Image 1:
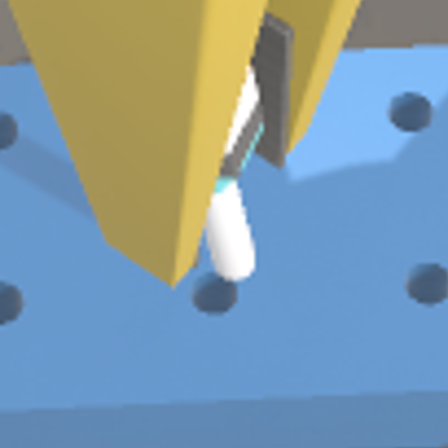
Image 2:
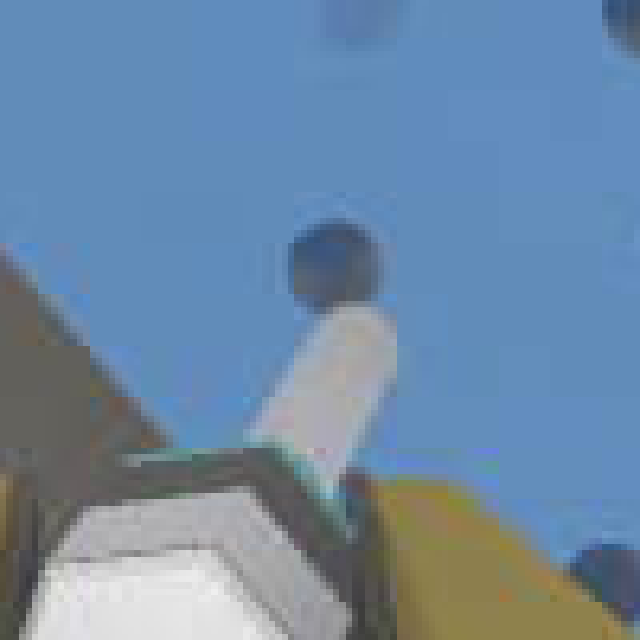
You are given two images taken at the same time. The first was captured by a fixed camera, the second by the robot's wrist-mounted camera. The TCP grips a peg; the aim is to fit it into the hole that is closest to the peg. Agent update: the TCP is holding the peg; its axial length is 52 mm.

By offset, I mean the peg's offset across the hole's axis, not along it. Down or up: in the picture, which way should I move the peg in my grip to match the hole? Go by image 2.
up
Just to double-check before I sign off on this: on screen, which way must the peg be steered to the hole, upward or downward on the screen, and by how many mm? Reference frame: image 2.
Upward, 2.0 mm
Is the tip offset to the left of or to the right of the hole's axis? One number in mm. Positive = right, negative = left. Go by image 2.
0.7
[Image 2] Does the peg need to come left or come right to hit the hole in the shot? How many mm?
Left, 0.7 mm
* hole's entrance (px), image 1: (214, 293)
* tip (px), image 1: (234, 259)
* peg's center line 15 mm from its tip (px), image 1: (221, 211)
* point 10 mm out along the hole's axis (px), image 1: (215, 249)
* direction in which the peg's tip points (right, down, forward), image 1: [0.11, 0.39, 0.91]
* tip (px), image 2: (354, 347)
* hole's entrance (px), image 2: (334, 269)
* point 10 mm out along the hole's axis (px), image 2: (342, 313)
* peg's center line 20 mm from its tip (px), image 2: (292, 457)
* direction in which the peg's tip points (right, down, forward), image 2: [0.18, -0.25, 0.95]
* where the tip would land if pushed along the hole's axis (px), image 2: (346, 306)
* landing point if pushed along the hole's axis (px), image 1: (233, 299)
